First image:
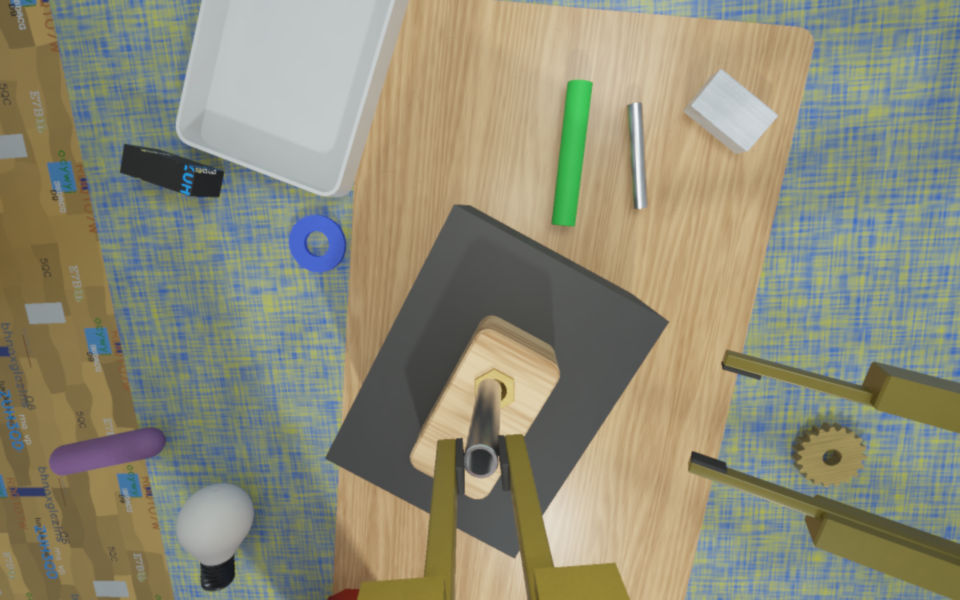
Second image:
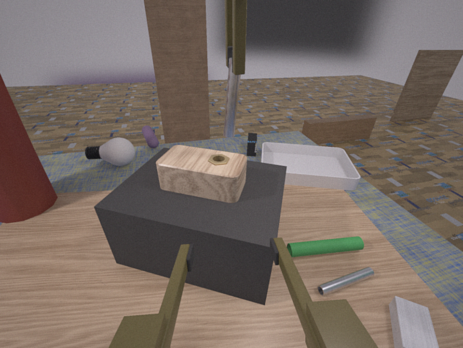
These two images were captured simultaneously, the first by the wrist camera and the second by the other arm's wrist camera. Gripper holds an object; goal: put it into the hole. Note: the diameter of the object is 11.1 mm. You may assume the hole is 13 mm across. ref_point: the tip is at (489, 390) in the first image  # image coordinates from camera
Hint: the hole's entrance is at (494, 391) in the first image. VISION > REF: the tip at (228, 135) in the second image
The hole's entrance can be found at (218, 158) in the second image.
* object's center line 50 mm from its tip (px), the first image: (483, 435)
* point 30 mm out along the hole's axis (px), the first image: (491, 416)
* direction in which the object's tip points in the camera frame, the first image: [0.06, -0.13, 0.99]
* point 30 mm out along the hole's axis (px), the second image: (218, 131)
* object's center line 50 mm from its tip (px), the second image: (233, 83)
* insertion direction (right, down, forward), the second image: [-0.02, 0.84, 0.54]
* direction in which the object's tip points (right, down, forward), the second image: [-0.09, 0.83, 0.55]
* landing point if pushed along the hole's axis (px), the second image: (228, 157)
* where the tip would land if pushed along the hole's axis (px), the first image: (492, 371)
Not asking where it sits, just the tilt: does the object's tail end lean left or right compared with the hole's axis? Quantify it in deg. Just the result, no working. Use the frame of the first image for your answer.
right, 1°
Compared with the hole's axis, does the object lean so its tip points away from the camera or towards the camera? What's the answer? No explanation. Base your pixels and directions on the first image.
away
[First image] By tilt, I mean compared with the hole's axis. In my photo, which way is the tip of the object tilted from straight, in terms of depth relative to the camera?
Away from the camera
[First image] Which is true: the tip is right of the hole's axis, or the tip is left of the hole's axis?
left
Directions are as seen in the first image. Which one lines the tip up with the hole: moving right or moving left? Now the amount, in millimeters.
right, 2.6 mm
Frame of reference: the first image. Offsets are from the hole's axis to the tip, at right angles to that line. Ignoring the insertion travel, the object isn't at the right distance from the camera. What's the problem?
It's too close to the camera.
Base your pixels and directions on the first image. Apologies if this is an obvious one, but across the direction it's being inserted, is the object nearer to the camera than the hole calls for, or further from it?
nearer
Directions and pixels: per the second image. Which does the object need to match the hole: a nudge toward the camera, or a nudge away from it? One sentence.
It needs a nudge toward the camera.
